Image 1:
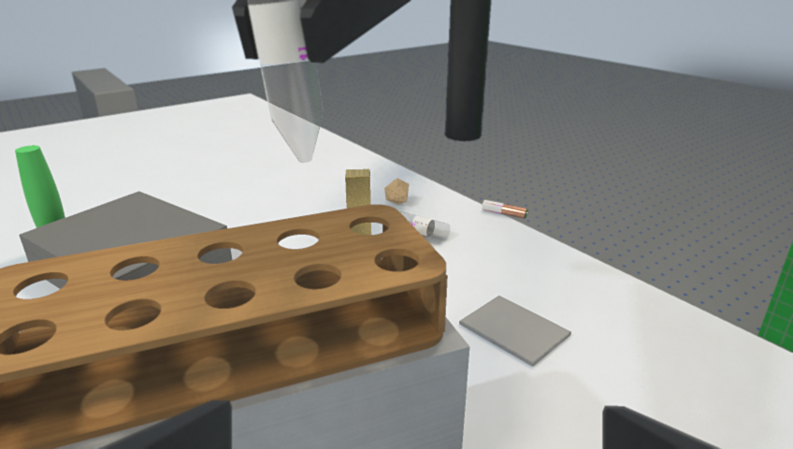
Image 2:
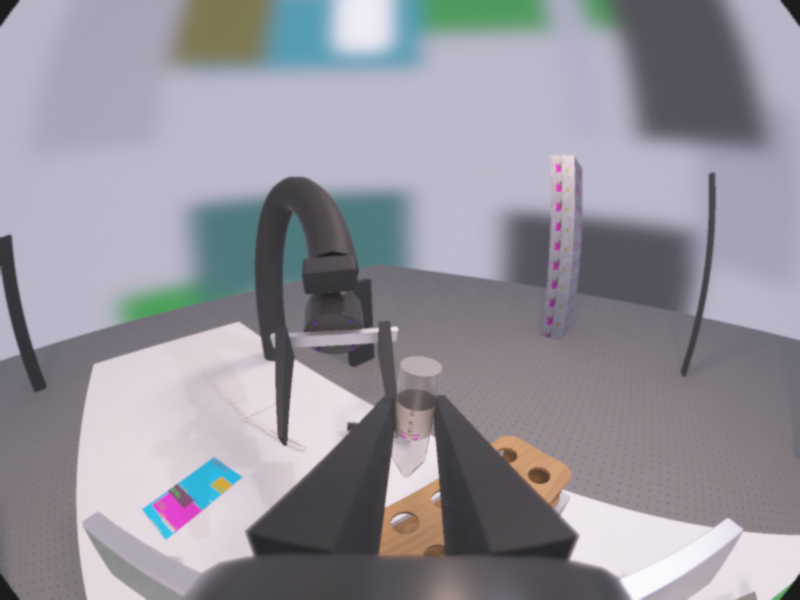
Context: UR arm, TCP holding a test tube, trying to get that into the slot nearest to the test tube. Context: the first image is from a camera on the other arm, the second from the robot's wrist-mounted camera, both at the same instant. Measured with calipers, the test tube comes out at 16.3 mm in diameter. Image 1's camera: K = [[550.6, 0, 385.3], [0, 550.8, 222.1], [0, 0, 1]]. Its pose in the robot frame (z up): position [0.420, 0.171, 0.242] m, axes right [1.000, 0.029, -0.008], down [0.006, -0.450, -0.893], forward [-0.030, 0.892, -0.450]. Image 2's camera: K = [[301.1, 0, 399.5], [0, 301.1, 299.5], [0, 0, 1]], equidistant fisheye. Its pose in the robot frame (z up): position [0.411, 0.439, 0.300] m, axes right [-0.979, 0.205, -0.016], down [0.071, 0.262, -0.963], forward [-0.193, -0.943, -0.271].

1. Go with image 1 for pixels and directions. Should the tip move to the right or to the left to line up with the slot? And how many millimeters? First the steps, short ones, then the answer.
Tip at (305, 160), slot at (317, 276)
Gap along the axis ≈ 44.5 mm
Pushed straight in, it lands at (314, 278)
Its miss has a component of 3.3 px to the left
Scale that way ≈ 2.81 px/mm
Offset = 3.3 / 2.81 = 1.2 mm
Answer: Right, 1.2 mm

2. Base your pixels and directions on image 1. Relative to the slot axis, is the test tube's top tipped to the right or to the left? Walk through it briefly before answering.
Tip at (305, 160)
30 mm back along its center line: (288, 65)
If it were straight, that would be at (298, 65)
The difference has a component of 9.5 px to the left
At about 3.4 px/mm, that's 9.5 / 3.4 = 2.8 mm
Its top leans asin(2.8 / 30) = 5° that way, so its tip points to the right
Answer: Left

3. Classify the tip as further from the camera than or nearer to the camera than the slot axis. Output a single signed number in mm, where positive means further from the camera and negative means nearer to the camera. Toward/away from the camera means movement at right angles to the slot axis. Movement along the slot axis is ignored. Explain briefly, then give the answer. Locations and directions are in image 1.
Image 1: tip at (305, 160), slot at (317, 276)
Image 2: tip at (405, 475), slot at (405, 522)
Let g be the gap along the axis, d the offset away from image 1's camera, and s the offset to the right in image 1
s ≈ -1.2 mm
In image 1 it looks 37.1 mm out along the axis: 0.85 g + 0.53 d = 37.1
In image 2 it looks 24.9 mm out along the axis: 0.53 g - 0.78 d - 0.32 s = 24.9
Solving: g = 44.4 mm, d = -1.2 mm
Answer: -1.2

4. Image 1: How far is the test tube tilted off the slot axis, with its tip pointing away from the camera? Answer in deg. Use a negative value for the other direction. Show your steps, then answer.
Tip at (305, 160)
30 mm back along its center line: (288, 65)
If it were straight, that would be at (298, 65)
The difference has a component of 0.8 px further from the camera
At about 0.65 px/mm, that's 0.8 / 0.65 = 1.2 mm
Its top leans asin(1.2 / 30) = 2° that way, so its tip points nearer to the camera
Answer: -2
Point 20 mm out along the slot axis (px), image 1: (314, 226)
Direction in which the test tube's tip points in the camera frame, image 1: [0.11, 0.90, 0.43]
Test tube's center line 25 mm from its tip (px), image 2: (411, 439)
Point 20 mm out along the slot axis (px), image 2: (404, 504)
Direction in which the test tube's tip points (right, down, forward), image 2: [-0.08, 0.96, 0.27]
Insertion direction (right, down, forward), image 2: [0.02, 0.96, 0.27]
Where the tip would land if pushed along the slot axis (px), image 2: (406, 520)

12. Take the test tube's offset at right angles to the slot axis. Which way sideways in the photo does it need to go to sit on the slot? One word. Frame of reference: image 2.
left

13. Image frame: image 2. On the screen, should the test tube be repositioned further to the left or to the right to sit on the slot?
It should be repositioned further to the left.
